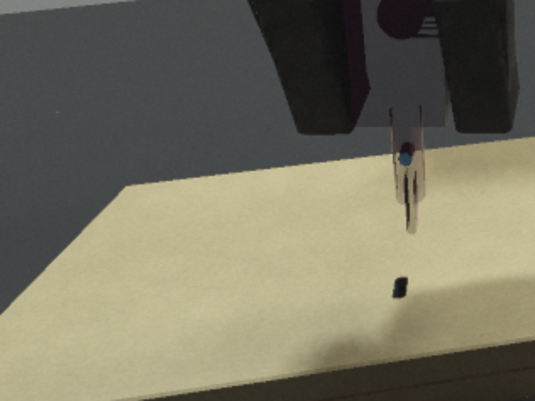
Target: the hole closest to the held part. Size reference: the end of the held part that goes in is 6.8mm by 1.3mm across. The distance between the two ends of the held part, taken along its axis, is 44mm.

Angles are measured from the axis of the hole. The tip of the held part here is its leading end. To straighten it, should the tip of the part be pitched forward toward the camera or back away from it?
The tip should be pitched forward toward the camera.

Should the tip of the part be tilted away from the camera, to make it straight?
No

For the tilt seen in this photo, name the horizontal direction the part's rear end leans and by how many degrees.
Right, 6.6°

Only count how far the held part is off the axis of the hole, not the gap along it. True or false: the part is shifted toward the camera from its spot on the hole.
True

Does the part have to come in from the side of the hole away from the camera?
No

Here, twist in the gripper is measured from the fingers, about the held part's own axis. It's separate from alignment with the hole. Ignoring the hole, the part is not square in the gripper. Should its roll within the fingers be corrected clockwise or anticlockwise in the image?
Clockwise

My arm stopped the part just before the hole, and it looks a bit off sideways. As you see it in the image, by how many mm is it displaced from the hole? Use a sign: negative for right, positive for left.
-3.7 mm
